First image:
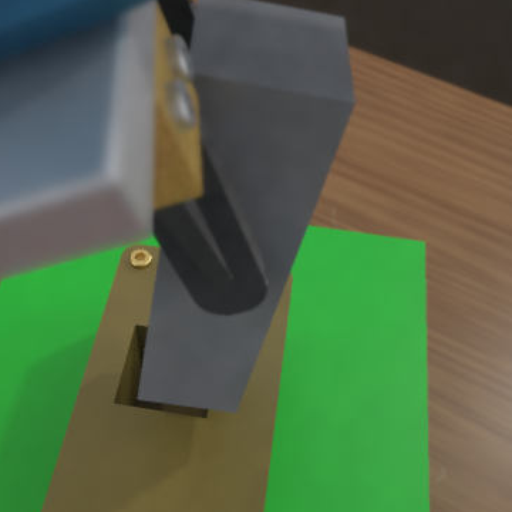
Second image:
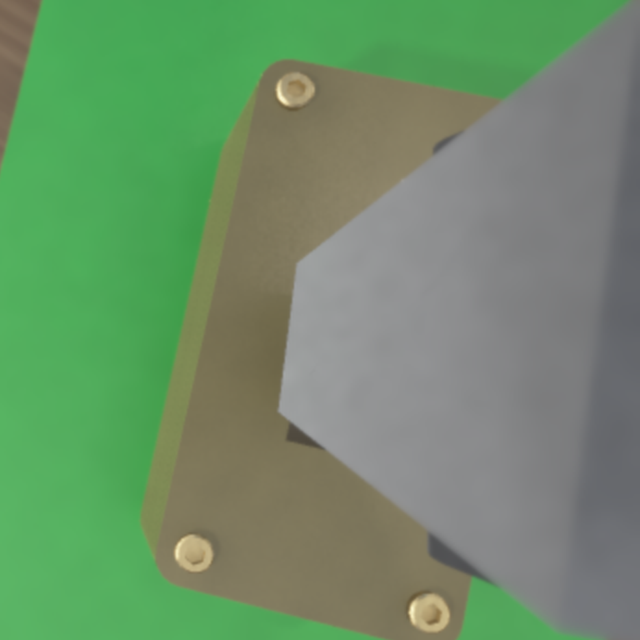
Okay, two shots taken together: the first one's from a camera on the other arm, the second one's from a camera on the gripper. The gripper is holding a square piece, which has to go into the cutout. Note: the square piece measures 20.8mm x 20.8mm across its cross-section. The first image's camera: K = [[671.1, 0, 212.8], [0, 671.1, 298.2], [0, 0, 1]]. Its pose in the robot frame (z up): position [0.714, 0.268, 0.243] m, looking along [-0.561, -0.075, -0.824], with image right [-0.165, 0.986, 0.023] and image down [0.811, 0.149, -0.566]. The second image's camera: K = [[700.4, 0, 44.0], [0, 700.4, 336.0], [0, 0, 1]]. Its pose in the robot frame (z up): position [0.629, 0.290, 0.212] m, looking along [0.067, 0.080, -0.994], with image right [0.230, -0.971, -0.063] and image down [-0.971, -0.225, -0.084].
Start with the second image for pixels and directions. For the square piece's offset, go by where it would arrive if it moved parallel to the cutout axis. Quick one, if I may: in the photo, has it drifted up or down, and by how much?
Up, 6 mm
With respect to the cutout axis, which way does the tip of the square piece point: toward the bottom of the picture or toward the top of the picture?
Up
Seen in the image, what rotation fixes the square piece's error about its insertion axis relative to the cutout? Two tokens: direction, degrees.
clockwise 6
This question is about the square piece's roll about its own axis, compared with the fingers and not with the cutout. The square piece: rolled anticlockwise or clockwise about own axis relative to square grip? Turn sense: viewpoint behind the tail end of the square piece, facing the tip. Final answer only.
Clockwise
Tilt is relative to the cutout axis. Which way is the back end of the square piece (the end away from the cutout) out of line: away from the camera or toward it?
Toward it
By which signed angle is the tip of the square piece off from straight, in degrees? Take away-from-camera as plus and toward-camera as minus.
+9°
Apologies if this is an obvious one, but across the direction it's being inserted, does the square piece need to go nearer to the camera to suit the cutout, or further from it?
further
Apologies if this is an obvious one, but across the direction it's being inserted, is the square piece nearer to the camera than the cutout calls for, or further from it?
nearer
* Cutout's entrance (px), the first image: (169, 369)
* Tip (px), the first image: (190, 364)
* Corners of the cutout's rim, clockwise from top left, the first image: (135, 324), (221, 338), (206, 418), (113, 403)
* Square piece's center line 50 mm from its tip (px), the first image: (233, 194)
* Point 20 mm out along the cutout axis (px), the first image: (166, 324)
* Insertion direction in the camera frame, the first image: [-0.02, 0.57, 0.82]
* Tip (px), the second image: (367, 346)
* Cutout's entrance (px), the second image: (371, 387)
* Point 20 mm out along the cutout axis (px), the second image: (436, 385)
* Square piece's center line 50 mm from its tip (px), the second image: (550, 349)
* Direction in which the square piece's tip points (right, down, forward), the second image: [0.21, 0.01, 0.98]
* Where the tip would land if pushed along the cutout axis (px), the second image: (337, 352)
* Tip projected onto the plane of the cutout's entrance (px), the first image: (191, 389)
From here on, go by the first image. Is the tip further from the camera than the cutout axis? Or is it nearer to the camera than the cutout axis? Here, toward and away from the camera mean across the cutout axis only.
Nearer
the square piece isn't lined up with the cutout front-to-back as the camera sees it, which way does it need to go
back, away from the camera
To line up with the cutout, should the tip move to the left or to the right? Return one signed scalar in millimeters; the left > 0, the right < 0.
5
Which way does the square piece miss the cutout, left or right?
right
